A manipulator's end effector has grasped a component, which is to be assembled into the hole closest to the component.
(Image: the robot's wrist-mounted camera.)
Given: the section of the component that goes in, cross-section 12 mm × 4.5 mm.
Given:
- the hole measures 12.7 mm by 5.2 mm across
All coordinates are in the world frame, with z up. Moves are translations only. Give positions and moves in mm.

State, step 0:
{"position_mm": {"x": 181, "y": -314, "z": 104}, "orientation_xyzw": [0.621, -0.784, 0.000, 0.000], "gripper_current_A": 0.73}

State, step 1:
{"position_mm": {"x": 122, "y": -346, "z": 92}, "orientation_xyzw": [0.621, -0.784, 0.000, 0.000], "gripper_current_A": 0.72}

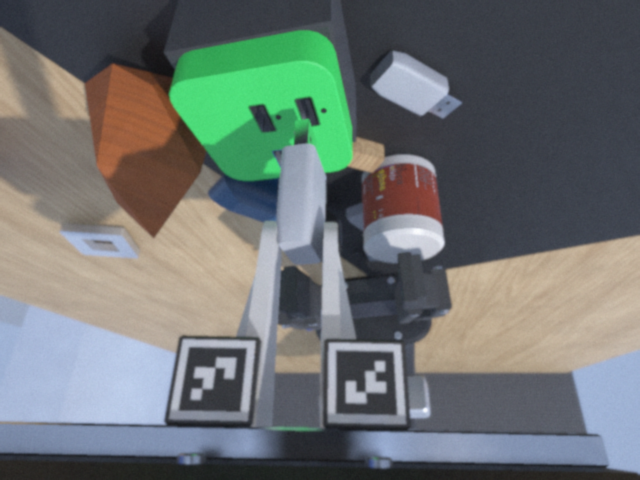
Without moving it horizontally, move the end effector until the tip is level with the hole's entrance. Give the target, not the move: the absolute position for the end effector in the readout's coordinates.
{"x": 122, "y": -346, "z": 83}
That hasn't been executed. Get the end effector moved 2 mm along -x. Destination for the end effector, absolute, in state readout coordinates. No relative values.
{"x": 120, "y": -346, "z": 92}
